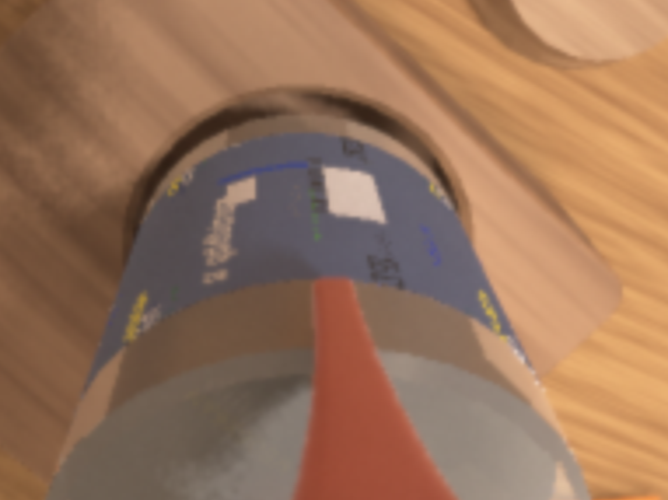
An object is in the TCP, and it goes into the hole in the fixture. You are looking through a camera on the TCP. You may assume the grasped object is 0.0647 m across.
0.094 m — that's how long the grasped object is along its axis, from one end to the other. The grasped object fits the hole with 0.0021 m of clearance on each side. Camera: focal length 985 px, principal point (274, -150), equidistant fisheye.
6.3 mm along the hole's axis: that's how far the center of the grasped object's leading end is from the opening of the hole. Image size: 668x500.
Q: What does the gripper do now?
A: It's lined up and straight, so guide it straight in.
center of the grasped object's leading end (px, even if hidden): (299, 264)
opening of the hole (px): (298, 253)
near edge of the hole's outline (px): (289, 95)
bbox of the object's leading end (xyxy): [148, 122, 449, 389]
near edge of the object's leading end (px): (290, 121)
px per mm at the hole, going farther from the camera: 4.4
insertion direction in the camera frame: [0.00, 0.00, 1.00]
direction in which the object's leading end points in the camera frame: [0.00, -0.01, 1.00]
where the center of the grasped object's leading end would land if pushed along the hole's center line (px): (298, 252)
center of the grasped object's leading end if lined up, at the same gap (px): (299, 265)
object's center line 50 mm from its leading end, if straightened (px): (307, 392)
